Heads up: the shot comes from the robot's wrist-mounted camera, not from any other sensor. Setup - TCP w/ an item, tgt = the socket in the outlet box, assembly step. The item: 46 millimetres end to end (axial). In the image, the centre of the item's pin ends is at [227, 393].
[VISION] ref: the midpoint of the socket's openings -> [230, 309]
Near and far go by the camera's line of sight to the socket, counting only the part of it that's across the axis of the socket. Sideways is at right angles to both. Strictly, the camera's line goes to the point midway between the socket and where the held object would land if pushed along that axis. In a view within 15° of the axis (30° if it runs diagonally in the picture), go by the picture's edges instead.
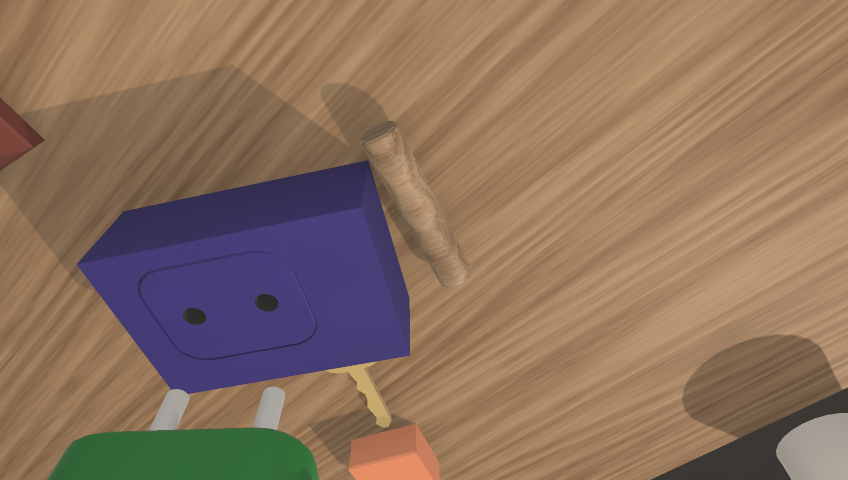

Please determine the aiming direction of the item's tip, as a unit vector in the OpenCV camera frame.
[-0.03, -0.56, 0.83]

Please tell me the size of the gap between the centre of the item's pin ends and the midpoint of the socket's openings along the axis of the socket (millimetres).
28.2

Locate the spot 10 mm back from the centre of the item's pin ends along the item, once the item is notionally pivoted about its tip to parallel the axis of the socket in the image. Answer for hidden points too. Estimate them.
[211, 437]

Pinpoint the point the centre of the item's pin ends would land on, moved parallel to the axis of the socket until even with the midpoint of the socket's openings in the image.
[260, 300]

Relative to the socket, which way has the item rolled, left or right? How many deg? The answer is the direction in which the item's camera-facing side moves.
12° right

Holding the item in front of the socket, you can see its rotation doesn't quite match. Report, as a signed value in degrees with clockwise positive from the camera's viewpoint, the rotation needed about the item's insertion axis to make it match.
-12 degrees

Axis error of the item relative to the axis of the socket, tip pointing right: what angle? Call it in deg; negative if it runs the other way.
0

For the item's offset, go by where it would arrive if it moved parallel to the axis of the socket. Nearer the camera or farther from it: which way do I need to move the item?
Farther from it.

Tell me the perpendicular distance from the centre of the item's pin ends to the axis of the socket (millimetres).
8.3
